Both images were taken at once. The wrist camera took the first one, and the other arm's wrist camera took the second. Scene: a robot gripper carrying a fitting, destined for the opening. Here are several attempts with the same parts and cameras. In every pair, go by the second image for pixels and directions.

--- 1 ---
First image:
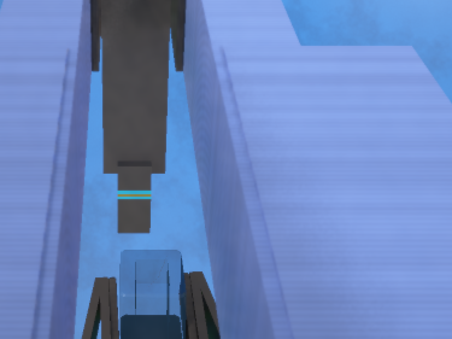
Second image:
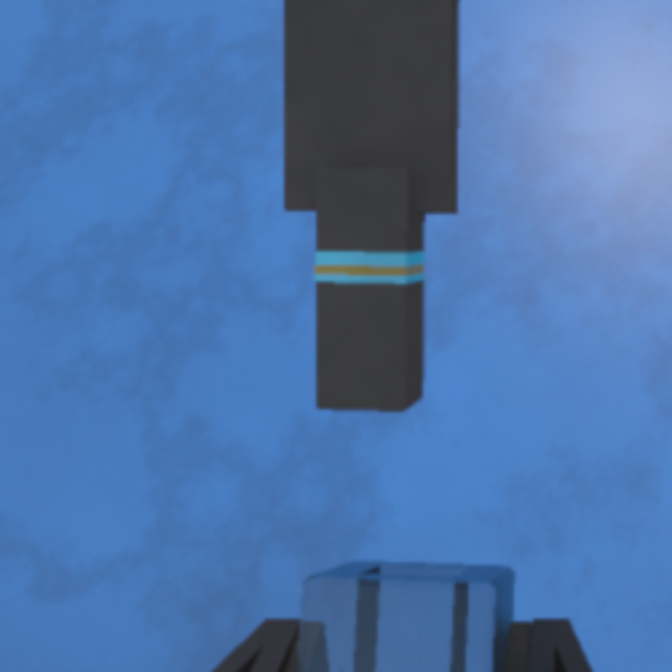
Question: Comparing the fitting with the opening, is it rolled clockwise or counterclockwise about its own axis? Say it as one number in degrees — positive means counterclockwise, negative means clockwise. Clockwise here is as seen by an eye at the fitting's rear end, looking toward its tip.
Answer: 0
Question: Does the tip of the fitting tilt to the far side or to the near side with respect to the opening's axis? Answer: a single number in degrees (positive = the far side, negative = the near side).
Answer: 11
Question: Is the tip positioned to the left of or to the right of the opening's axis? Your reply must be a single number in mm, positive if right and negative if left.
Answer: -3.7
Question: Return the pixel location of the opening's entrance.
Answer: (416, 570)
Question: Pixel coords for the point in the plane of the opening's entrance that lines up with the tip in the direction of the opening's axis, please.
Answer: (362, 569)

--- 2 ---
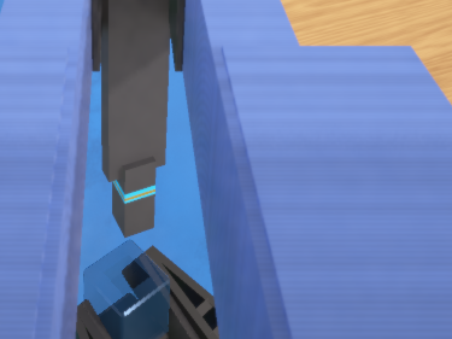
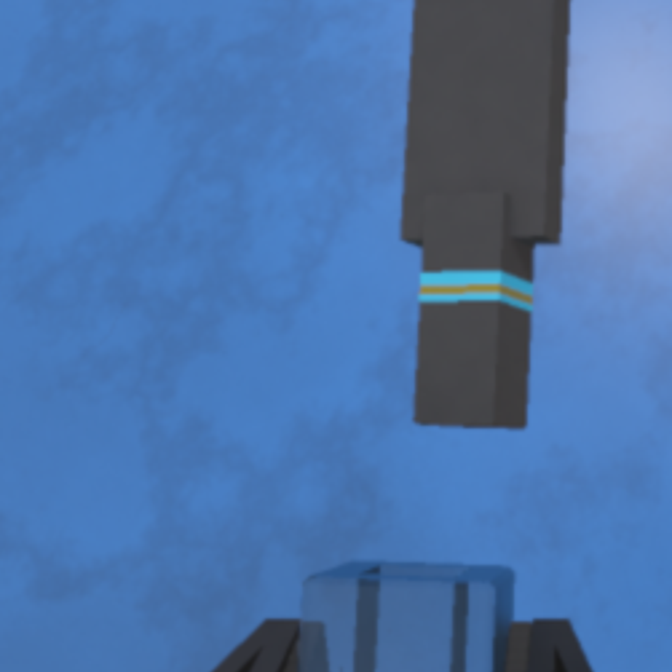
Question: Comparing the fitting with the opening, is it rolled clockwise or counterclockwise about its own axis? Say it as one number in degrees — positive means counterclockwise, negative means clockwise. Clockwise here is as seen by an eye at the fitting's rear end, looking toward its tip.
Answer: -16
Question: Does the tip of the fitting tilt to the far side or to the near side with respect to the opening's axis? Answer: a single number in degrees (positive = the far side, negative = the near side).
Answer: 0
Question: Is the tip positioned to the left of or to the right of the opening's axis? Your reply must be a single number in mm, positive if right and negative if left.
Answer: 3.4
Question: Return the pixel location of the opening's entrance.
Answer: (416, 570)
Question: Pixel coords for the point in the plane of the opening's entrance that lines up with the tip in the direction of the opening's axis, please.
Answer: (465, 569)

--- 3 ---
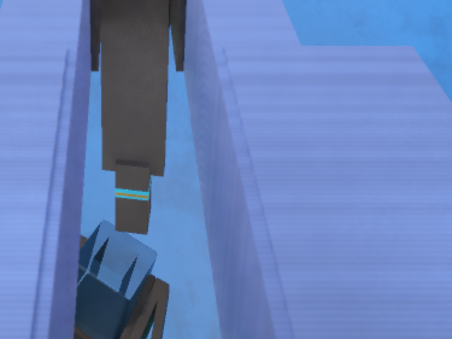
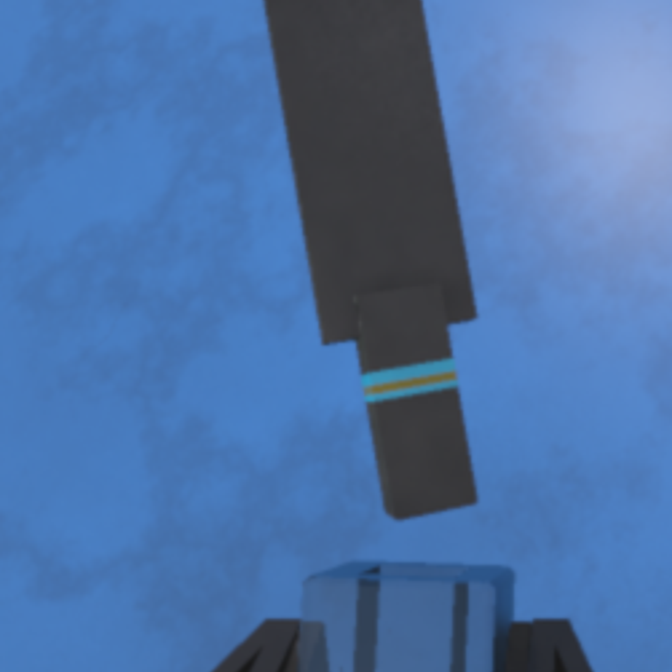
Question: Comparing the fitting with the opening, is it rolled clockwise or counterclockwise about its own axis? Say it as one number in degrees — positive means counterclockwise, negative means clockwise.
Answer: 20
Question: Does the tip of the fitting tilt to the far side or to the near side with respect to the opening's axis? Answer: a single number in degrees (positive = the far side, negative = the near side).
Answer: 3
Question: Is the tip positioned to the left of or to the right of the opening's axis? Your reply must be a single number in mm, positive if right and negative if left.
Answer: 0.9
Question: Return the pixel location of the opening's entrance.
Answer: (416, 570)
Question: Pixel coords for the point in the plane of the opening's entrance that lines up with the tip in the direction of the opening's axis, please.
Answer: (428, 563)
